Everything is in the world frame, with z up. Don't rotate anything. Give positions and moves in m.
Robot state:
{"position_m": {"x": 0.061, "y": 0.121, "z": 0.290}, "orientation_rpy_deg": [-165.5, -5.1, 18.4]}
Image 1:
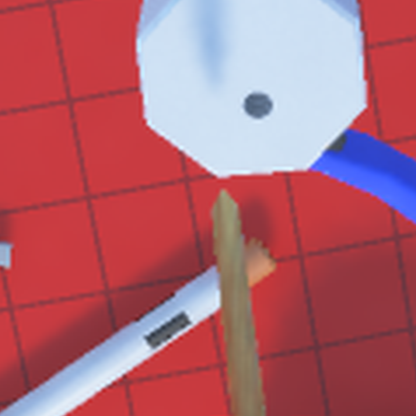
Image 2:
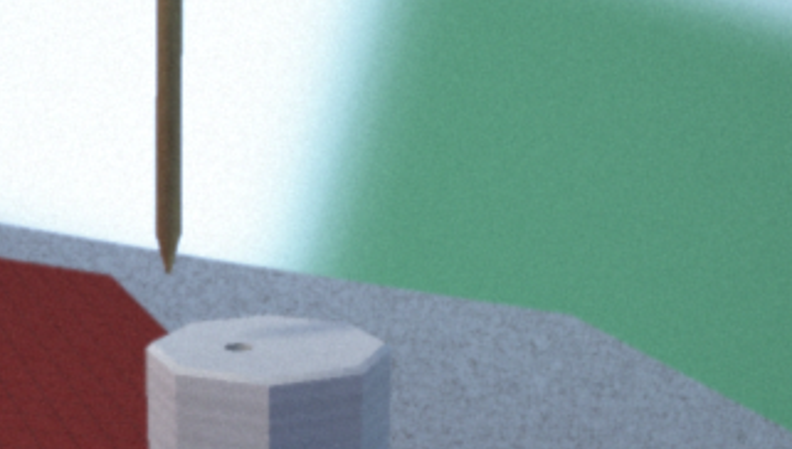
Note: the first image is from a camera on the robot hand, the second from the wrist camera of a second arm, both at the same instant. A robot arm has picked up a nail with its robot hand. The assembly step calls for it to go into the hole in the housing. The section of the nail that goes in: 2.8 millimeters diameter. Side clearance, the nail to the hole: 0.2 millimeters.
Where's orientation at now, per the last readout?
[-165.5, -5.1, 18.4]

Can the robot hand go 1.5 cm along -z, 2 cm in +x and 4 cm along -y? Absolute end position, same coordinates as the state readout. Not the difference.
{"x": 0.081, "y": 0.081, "z": 0.275}
